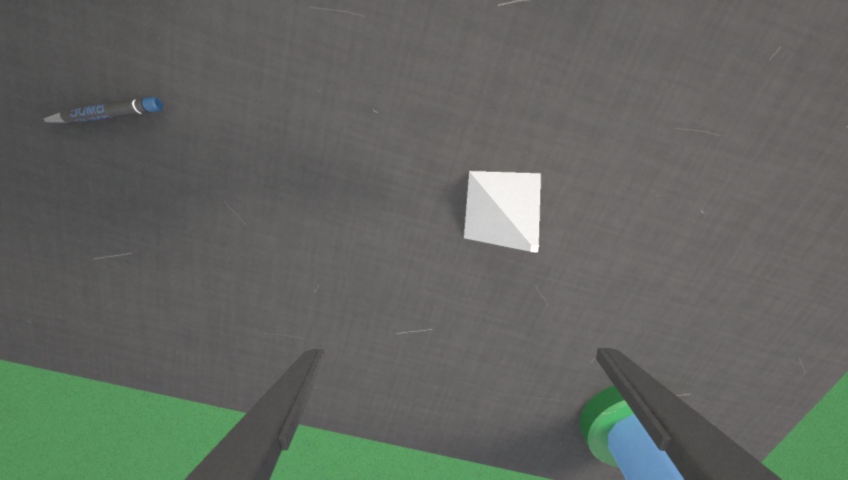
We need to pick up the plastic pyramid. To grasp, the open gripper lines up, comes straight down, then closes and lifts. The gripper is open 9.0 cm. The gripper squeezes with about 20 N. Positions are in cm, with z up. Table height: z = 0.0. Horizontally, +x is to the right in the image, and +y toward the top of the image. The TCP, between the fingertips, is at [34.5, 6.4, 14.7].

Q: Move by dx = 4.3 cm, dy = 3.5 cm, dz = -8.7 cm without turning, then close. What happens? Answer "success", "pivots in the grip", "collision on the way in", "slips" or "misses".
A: misses
